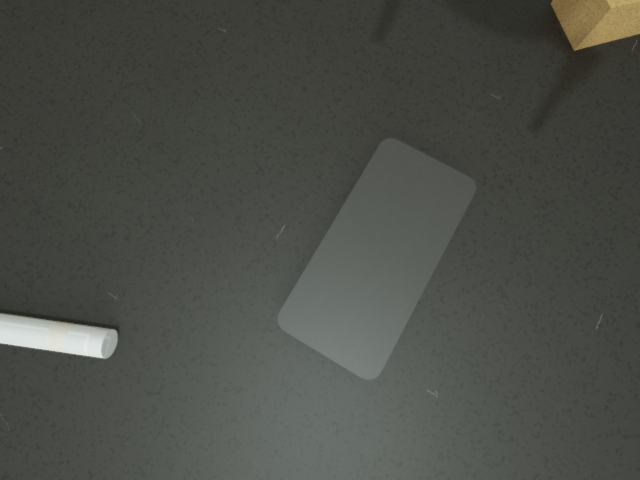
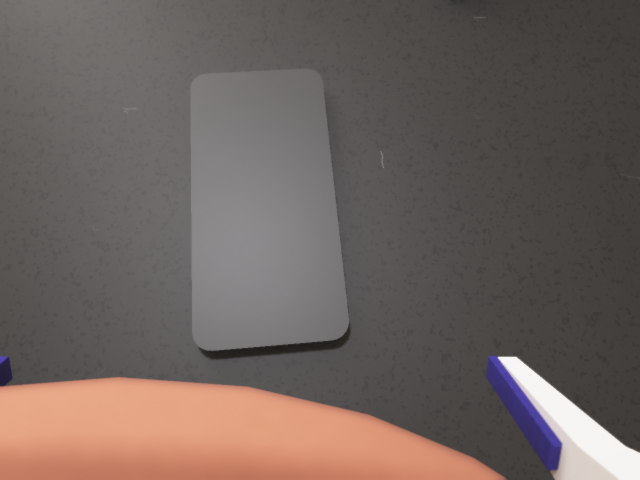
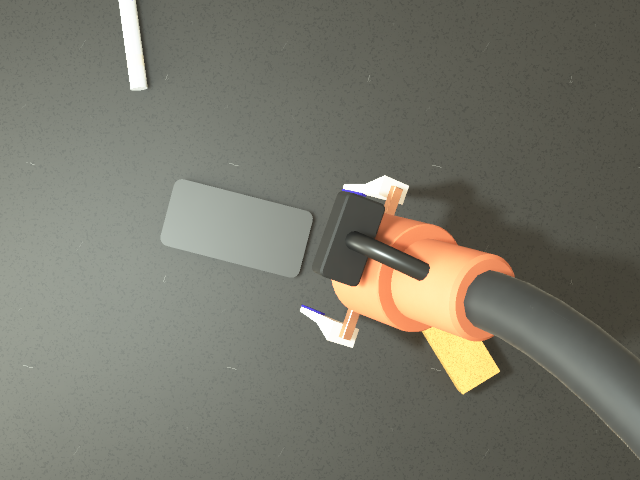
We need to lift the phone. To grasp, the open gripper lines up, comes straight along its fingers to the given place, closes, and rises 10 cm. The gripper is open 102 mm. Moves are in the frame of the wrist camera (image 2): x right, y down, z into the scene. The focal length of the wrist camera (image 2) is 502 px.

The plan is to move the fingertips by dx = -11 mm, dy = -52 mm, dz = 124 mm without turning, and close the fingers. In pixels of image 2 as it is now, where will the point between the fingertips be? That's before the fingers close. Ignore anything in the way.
(266, 187)

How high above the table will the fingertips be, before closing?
6 mm

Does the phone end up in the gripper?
Yes

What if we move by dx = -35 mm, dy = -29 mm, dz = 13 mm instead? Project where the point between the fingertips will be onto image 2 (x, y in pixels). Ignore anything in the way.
(116, 233)

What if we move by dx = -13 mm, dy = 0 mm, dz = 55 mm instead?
(234, 324)

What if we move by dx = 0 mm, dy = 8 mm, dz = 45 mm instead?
(273, 356)

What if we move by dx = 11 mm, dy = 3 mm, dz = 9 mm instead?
(304, 368)

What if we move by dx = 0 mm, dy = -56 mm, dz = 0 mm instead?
(253, 106)

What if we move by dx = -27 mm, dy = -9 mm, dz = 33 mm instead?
(173, 306)

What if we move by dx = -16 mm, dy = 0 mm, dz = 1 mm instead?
(182, 365)
